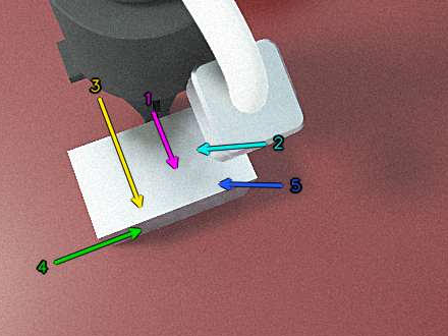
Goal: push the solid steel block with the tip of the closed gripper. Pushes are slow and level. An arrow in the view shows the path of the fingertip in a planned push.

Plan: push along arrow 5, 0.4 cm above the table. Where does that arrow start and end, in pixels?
From (281, 185) to (221, 184)

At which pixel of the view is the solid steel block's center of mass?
(162, 175)

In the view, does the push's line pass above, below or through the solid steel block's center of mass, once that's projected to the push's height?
Through it

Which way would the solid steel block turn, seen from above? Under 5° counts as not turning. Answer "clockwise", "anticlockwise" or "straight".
straight
